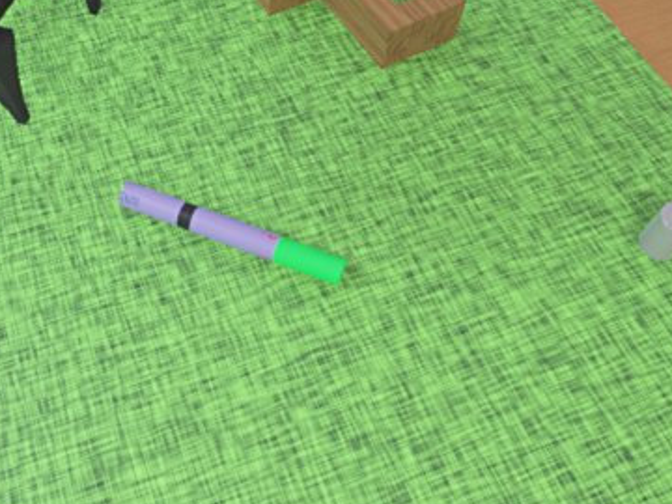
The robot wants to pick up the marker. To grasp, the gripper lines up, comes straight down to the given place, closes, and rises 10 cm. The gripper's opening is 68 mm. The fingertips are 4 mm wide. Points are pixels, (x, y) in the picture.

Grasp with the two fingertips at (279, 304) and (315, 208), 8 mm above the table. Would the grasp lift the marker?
Yes.
